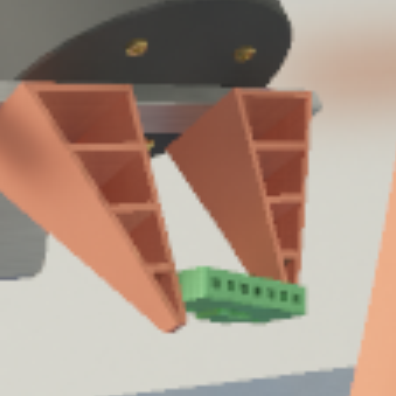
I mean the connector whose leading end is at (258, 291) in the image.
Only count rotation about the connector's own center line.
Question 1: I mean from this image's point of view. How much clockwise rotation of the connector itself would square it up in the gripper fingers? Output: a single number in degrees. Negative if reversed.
-13

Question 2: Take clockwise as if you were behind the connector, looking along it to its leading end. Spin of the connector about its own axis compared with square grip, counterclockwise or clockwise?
counterclockwise

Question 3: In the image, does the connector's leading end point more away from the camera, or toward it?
toward

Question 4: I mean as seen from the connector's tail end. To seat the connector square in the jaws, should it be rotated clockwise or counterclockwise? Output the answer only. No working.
clockwise

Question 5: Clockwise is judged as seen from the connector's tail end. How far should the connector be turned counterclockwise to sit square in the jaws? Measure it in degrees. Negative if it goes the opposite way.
-13
